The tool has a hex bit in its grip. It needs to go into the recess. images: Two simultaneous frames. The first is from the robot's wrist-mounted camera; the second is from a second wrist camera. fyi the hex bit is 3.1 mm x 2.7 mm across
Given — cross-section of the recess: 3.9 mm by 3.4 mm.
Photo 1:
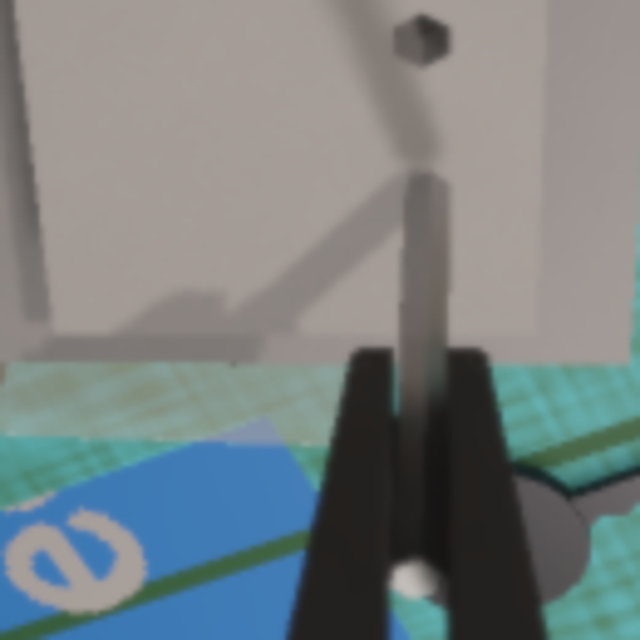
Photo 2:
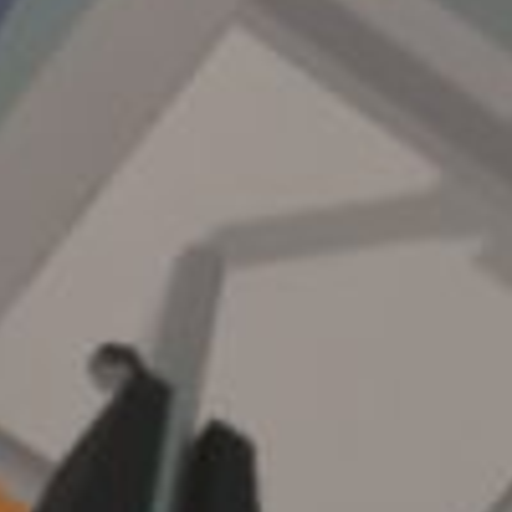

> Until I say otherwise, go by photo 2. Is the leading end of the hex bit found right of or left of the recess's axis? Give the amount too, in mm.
3.4 mm right

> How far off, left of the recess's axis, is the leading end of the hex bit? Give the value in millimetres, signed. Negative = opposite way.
-3.4

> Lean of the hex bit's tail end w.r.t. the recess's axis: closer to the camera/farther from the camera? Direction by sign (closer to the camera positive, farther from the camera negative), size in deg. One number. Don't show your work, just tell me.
0

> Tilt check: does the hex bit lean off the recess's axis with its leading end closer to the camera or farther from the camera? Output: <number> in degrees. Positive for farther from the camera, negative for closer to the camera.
0

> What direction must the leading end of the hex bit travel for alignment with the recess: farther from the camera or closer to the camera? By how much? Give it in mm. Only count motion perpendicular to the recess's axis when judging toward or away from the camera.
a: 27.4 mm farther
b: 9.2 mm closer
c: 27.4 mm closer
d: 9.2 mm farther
d
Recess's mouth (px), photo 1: (422, 41)
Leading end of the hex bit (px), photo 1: (427, 189)
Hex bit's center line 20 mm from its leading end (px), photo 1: (421, 398)
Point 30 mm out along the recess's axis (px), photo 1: (418, 357)
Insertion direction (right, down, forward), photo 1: [0.00, -0.57, 0.82]
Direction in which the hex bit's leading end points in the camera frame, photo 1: [0.02, -0.57, 0.82]
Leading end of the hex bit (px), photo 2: (200, 262)
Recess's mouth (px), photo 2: (116, 368)
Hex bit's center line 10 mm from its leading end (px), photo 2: (184, 341)
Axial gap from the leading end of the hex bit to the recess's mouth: 1.7 mm
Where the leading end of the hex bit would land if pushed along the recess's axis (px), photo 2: (203, 250)
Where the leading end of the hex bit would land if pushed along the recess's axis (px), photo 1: (428, 173)
